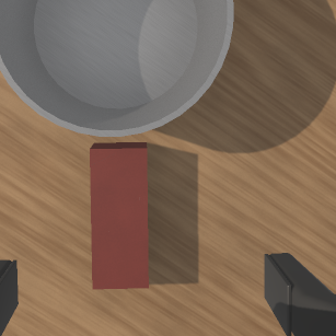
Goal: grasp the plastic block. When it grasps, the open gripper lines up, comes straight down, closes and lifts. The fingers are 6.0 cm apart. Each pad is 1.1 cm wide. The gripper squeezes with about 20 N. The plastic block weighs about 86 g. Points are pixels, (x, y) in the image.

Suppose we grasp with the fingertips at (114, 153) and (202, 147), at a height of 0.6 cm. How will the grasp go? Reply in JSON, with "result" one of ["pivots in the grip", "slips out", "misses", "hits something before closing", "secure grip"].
{"result": "hits something before closing"}
